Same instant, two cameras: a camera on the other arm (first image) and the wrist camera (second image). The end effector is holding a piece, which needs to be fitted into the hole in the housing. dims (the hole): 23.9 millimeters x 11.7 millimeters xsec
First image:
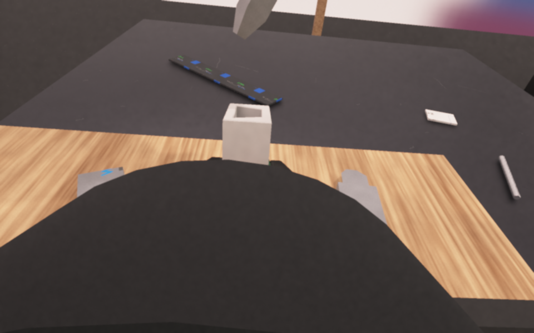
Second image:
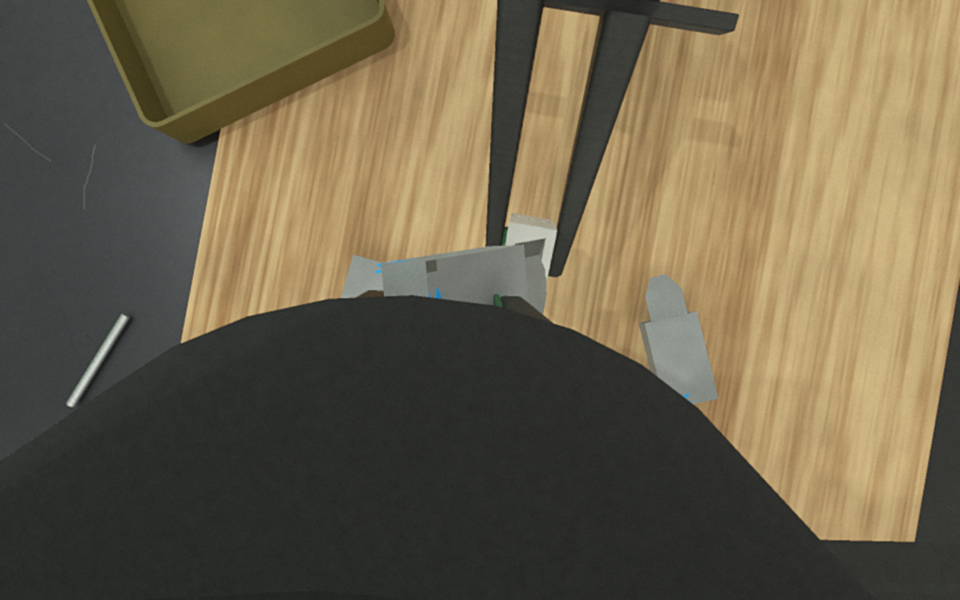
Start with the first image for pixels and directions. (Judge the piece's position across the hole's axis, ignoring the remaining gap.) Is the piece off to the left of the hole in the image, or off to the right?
It's off to the left.

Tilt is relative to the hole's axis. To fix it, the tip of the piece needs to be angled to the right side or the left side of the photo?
It needs to be angled to the right side.

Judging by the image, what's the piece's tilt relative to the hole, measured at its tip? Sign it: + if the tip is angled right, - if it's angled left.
-28°

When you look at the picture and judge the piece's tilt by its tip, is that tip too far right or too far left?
The tip is too far left.
